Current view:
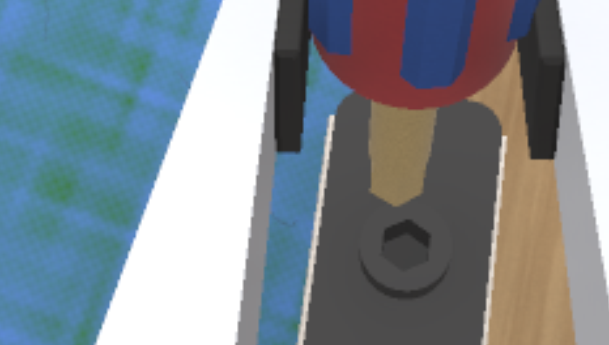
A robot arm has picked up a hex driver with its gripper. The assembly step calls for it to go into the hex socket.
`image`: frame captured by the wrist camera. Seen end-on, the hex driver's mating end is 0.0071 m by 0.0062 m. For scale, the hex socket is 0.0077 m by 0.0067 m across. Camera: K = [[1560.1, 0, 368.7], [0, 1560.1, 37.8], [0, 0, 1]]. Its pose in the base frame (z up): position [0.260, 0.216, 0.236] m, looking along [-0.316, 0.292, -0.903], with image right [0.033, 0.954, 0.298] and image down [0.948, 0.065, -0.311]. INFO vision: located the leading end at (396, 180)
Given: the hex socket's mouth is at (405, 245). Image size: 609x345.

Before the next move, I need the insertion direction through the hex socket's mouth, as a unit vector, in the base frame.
[0.05, 0.29, -0.96]

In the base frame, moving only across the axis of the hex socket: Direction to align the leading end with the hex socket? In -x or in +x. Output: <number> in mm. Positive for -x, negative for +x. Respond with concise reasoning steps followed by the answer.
Move right ≈ 2.2 mm, along [0.03, 0.96, 0.29]
Move down in the image ≈ -0.3 mm, along [1.00, -0.05, 0.04]
x: 2.2 × 0.03 + -0.3 × 1.0 = -0.2 mm
Answer: 0.2

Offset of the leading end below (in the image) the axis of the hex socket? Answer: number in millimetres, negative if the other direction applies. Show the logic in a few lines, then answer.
Leading end at (396, 180), hex socket at (405, 245)
Gap along the axis ≈ 34.2 mm
Pushed straight in, it lands at (390, 247)
Its miss has a component of 2.2 px down in the image
Scale that way ≈ 6.95 px/mm
Offset = 2.2 / 6.95 = 0.3 mm
Answer: 0.3

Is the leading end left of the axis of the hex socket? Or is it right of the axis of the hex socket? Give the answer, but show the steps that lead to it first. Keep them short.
Leading end at (396, 180), hex socket at (405, 245)
Gap along the axis ≈ 34.2 mm
Pushed straight in, it lands at (390, 247)
Its miss has a component of 15.3 px left
Scale that way ≈ 7.08 px/mm
Offset = 15.3 / 7.08 = 2.2 mm
Answer: left

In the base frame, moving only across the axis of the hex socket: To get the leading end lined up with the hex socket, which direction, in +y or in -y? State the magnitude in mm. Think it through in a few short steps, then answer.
Move right ≈ 2.2 mm, along [0.03, 0.96, 0.29]
Move down in the image ≈ -0.3 mm, along [1.00, -0.05, 0.04]
y: 2.2 × 0.96 + -0.3 × -0.05 = 2.1 mm
Answer: +y, 2.1 mm

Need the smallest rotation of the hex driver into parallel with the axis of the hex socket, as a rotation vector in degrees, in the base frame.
[1, 5, 2]

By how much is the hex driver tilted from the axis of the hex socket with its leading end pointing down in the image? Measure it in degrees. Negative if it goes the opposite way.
5

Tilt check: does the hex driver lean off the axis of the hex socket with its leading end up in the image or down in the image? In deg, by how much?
down, 5°

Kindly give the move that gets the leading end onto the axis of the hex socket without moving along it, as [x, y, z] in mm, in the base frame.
[-0.3, 2.1, 0.6]
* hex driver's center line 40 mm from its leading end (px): (412, 32)
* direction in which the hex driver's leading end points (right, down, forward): [-0.02, 0.44, 0.90]
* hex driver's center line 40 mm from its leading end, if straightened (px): (405, 66)
